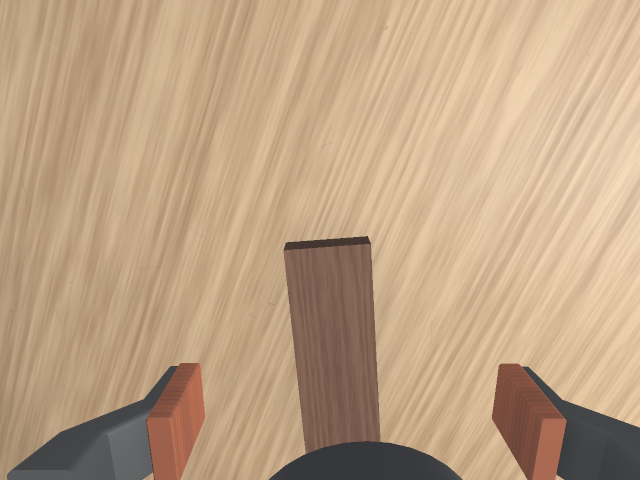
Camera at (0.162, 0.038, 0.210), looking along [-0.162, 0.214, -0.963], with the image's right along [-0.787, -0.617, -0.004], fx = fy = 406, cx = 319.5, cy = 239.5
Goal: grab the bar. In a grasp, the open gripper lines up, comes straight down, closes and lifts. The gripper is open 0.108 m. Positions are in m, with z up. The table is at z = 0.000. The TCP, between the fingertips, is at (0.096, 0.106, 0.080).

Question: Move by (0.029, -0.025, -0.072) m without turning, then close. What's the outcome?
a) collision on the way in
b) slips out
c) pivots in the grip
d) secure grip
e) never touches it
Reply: d

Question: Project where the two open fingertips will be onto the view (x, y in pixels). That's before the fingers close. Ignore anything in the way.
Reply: (221, 240) and (430, 240)

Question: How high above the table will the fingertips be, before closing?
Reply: 0.008 m

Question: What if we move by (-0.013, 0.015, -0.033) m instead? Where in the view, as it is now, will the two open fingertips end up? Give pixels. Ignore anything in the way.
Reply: (228, 382) and (461, 383)

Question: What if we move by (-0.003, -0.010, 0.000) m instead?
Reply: (223, 376) and (518, 377)

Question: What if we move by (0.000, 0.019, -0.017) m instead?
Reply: (189, 396) and (445, 397)
